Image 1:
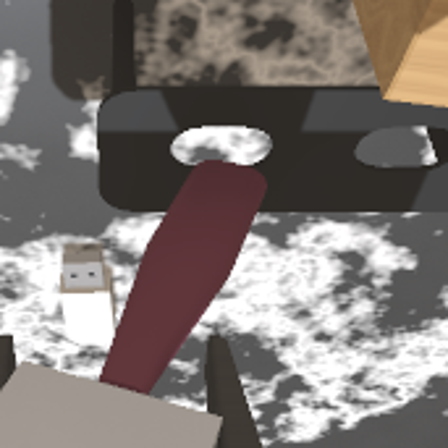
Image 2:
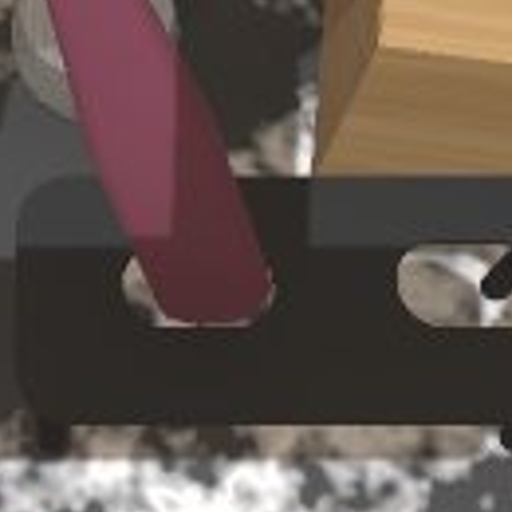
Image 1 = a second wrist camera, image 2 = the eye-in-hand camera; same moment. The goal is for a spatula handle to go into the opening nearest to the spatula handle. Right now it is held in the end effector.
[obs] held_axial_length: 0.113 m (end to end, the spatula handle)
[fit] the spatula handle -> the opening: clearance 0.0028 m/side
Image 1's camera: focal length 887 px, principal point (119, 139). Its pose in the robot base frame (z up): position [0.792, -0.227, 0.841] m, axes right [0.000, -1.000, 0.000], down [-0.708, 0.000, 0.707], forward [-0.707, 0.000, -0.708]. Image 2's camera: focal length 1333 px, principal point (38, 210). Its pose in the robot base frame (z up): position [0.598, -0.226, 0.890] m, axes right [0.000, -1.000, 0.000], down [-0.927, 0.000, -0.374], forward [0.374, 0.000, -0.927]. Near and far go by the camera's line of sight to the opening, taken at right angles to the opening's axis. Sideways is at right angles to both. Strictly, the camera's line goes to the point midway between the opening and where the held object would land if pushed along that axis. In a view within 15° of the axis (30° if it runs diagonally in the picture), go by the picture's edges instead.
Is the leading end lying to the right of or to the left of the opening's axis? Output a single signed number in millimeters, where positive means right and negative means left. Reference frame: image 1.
1.8
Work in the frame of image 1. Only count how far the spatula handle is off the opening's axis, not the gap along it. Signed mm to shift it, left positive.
1.8 mm
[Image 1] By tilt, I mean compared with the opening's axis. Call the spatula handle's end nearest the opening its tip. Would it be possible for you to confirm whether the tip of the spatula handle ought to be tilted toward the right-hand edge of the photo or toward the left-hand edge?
It ought to be tilted toward the left-hand edge.
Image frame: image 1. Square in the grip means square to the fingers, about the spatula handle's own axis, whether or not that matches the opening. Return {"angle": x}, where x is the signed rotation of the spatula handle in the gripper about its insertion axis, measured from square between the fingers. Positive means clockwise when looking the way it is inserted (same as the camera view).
{"angle": 3.4}
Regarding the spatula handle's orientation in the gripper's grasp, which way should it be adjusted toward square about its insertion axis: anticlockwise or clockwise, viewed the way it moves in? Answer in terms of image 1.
Anticlockwise
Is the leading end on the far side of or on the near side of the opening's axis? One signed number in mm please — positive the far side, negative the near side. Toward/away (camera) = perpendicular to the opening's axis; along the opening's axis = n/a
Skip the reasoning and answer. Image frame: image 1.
5.0
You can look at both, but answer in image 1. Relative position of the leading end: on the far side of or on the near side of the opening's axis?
Far side
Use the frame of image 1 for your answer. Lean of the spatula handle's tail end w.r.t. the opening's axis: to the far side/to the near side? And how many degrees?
22.8° to the near side
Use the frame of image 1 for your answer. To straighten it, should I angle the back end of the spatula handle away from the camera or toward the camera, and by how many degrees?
Away from the camera, 22.8 degrees
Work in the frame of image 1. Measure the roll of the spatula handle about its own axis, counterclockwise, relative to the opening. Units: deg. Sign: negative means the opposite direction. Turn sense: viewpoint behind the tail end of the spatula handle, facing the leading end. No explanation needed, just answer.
0.0
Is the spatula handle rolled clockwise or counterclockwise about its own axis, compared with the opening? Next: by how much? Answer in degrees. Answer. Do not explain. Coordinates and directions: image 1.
0.0°
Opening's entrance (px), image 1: (221, 150)
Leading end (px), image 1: (233, 172)
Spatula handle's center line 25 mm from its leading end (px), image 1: (203, 229)
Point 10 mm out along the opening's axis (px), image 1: (225, 185)
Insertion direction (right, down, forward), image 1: [0.00, -0.71, 0.71]
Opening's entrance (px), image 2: (199, 283)
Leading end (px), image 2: (221, 310)
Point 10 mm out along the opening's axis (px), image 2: (207, 259)
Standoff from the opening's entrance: 2.0 mm
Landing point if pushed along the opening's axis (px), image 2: (219, 314)
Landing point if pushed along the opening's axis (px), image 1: (232, 165)
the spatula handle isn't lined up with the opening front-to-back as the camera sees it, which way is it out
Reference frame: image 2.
forward, toward the camera
